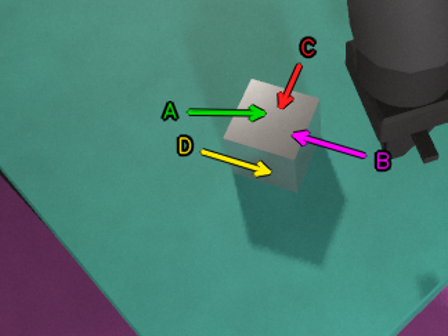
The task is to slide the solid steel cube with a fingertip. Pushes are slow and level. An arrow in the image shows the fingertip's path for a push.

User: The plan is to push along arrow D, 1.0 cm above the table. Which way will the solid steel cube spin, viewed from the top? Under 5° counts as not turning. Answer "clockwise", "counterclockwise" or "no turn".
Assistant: counterclockwise
